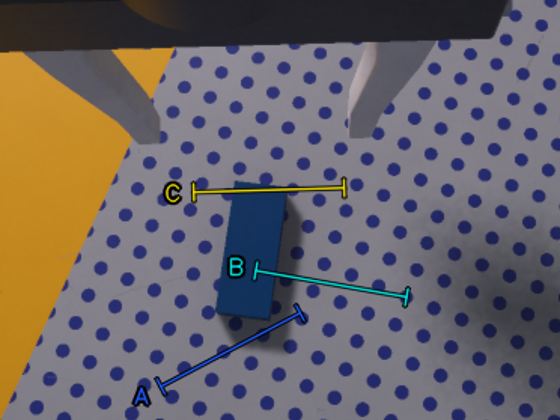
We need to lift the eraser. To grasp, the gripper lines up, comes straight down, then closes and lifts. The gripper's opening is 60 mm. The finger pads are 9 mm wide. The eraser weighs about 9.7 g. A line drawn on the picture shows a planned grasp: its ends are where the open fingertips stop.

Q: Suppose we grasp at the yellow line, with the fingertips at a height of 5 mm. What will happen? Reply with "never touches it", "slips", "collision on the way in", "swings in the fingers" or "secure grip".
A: secure grip
